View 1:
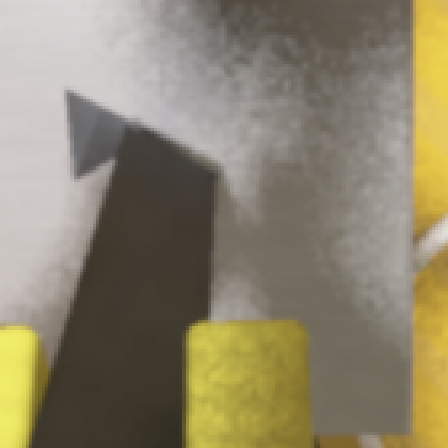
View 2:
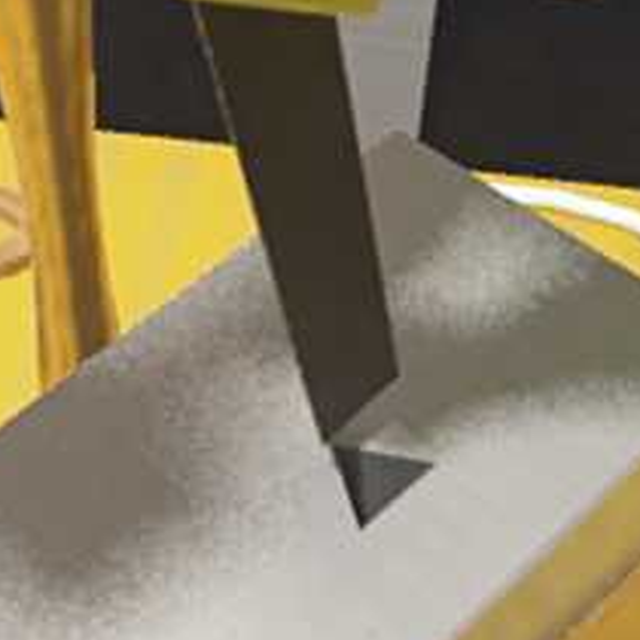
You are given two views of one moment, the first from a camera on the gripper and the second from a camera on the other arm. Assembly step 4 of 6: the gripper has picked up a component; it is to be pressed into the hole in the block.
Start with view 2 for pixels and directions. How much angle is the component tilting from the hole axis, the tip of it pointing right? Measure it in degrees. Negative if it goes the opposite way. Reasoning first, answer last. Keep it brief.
Tip at [338, 394]
30 mm back along its center line: [285, 179]
If it were straight, that would be at [325, 164]
The difference has a component of 40.7 px left
At about 11.79 px/mm, that's 40.7 / 11.79 = 3.5 mm
Its back end leans asin(3.5 / 30) = 7° that way, so its tip points right
=> +7
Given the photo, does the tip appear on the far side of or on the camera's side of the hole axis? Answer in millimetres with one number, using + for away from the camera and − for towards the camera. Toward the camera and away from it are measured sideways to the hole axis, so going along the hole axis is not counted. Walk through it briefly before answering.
View 2: tip at [338, 394], hole at [375, 478]
View 1: tip at [157, 173], hole at [98, 135]
Let g be the gap along the axis, d the offset away from view 2's camera, and s the offset to the right in view 2
s ≈ -3.5 mm
In view 2 it looks 9.0 mm out along the axis: 0.59 g + 0.81 d + 0.02 s = 9.0
In view 1 it looks 7.6 mm across the axis (right is positive): 0.93 d - 0.36 s = 7.6
Solving: g = 6.0 mm, d = 6.8 mm
=> +6.8
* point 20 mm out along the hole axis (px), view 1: [68, 216]
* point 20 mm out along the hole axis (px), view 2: [372, 351]
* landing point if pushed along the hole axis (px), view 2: [340, 429]
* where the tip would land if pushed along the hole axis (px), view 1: [162, 151]
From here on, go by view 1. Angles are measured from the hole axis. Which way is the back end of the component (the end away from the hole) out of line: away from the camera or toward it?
Toward it
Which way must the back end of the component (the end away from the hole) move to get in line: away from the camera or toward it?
Away from the camera
